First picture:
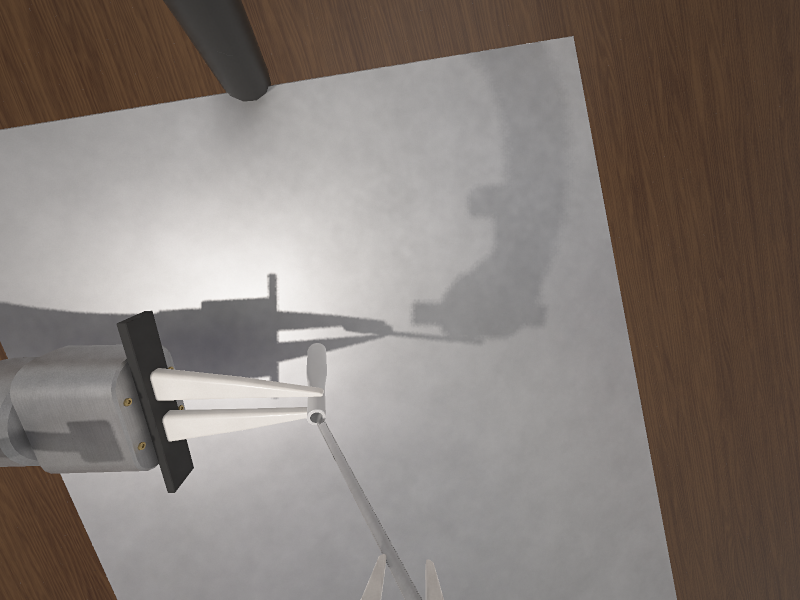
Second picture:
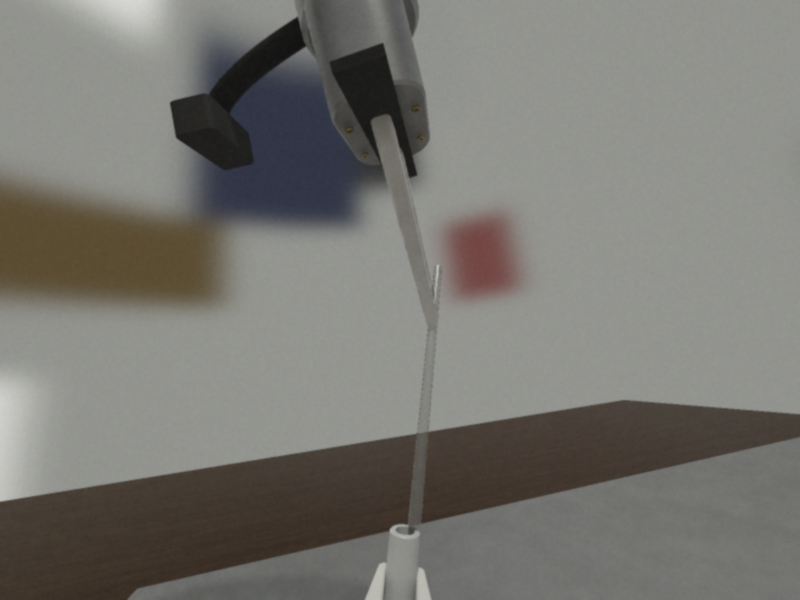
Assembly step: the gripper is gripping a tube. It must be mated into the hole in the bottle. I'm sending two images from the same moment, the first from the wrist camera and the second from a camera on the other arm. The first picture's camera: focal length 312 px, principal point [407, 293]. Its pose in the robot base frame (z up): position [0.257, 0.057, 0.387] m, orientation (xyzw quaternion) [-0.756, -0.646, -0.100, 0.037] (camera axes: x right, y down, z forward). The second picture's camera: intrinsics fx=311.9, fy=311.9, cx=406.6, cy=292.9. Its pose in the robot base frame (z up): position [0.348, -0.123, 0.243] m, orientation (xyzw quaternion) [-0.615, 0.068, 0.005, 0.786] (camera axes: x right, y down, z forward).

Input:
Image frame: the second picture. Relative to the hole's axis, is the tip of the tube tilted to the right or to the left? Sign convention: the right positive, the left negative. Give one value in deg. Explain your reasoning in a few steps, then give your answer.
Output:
Tip at [414, 526]
50 mm back along its center line: [425, 404]
If it were straight, that would be at [424, 400]
The difference has a component of 1.7 px to the right
At about 2.07 px/mm, that's 1.7 / 2.07 = 0.8 mm
Its rear end leans asin(0.8 / 50) = 1° that way, so its tip points to the left
=> -1
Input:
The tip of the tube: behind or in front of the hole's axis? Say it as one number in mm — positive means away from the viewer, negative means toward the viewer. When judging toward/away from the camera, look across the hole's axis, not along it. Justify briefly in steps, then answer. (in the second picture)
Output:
The second picture: tip at [414, 526], hole at [404, 530]
The first picture: tip at [320, 422], hole at [316, 417]
Let g be the gap along the axis, d the offset away from the second picture's camera, and s the offset to the right in the second picture
s ≈ 3.6 mm
In the second picture it looks 1.8 mm out along the axis: 0.94 g + 0.35 d = 1.8
In the first picture it looks 2.8 mm across the axis (right is positive): 1.0 d + 0.07 s = 2.8
Solving: g = 1.0 mm, d = 2.5 mm
=> +2.5
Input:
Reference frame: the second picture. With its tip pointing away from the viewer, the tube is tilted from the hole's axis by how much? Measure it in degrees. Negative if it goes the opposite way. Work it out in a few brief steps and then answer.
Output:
If it were straight, the tube would be seen about 70° from end-on
It's seen about 87° from end-on
Its rear end leans 87 - 70 = 17° away from the viewer, so its tip points toward the viewer
=> -17
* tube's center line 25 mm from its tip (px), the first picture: [333, 447]
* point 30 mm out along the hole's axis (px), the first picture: [316, 451]
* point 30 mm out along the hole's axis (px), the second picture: [412, 450]
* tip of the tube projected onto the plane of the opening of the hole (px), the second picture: [413, 529]
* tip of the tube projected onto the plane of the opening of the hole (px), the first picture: [320, 421]
